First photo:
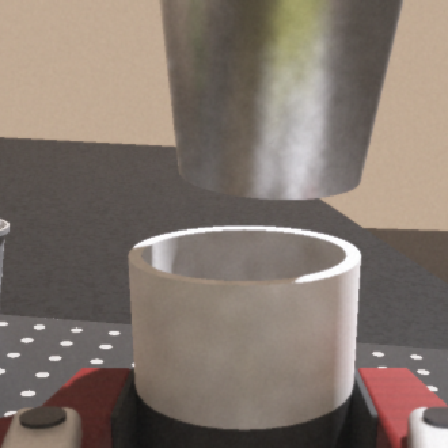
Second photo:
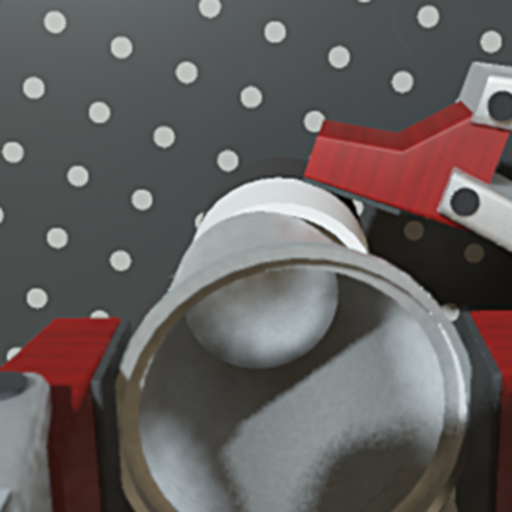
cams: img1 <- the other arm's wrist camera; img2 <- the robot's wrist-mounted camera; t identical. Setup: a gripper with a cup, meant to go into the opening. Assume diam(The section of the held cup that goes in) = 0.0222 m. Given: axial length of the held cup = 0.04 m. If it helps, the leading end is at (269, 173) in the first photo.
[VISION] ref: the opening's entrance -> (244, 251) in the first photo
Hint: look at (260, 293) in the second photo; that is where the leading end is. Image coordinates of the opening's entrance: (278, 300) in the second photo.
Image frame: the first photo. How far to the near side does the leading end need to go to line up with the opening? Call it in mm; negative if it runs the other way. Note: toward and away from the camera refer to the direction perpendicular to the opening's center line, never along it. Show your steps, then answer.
The first photo: leading end at (269, 173), opening at (244, 251)
The second photo: leading end at (260, 293), opening at (278, 300)
Let g be the gap along the axis, d the offset away from the first photo's camera, and s the offset to the right in the first photo
s ≈ 3.1 mm
In the first photo it looks 9.6 mm out along the axis: 0.97 g + 0.25 d = 9.6
In the second photo it looks -2.5 mm across the axis (right is positive): -0.96 d + 0.29 s = -2.5
Solving: g = 9.0 mm, d = 3.5 mm
Final answer: 3.5
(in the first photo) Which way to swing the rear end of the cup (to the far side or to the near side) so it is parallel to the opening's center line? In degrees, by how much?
6° to the far side
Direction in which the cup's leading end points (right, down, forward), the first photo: [-0.04, 0.89, 0.45]
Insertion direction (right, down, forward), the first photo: [0.00, 0.94, 0.35]
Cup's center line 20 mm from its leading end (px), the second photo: (275, 348)
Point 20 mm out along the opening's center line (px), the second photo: (276, 353)
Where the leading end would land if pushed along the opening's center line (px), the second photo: (262, 273)
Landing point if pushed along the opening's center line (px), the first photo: (268, 244)
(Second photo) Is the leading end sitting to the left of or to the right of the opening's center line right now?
Left
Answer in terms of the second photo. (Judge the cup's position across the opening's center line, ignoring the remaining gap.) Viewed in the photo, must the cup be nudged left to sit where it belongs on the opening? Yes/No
No
